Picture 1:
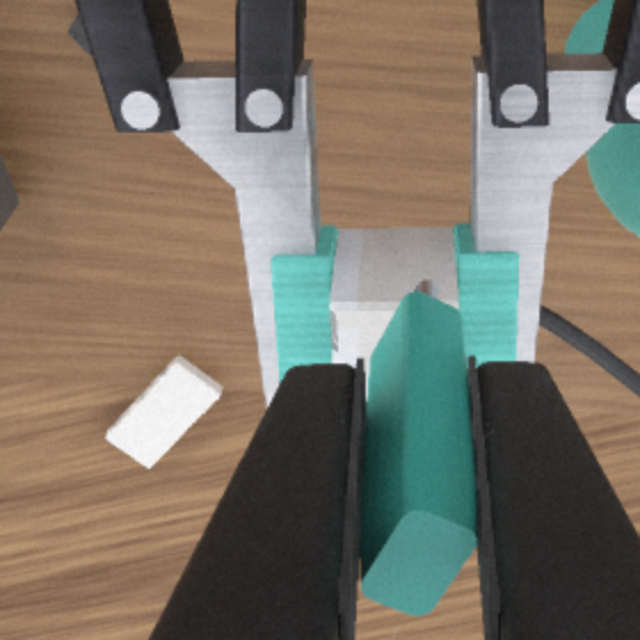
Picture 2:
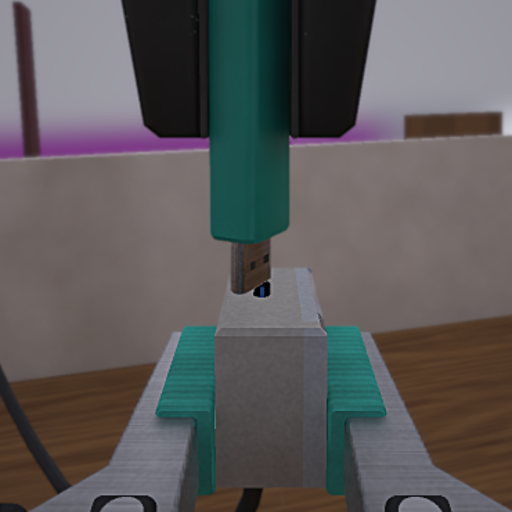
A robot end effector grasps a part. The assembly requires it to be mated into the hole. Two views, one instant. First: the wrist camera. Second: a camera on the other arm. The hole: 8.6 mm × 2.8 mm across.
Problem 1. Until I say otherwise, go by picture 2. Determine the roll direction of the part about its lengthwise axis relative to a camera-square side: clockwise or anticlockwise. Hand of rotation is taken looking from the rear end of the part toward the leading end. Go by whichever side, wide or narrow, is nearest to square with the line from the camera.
Clockwise

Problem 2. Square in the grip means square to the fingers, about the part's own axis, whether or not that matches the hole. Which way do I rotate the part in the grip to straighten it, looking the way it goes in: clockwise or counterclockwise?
counterclockwise

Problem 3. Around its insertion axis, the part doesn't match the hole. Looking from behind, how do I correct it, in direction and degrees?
Counter-clockwise by 28°

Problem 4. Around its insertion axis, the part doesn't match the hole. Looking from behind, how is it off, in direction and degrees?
Clockwise by 28°

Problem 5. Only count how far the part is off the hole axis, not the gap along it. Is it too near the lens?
Yes

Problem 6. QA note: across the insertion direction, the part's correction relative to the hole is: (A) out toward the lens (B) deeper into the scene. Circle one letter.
B

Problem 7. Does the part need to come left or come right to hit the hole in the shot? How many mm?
Right, 2 mm
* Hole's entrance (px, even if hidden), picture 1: [408, 424]
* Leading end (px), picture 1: [415, 309]
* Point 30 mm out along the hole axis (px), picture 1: [408, 573]
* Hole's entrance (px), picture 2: [262, 288]
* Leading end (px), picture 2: [251, 285]
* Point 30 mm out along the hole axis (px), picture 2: [261, 114]
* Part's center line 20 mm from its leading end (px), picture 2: [251, 135]
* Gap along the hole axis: 8 mm
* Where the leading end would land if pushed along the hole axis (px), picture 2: [251, 340]
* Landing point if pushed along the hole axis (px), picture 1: [414, 280]

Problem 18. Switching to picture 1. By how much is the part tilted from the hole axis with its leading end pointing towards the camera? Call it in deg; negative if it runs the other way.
0
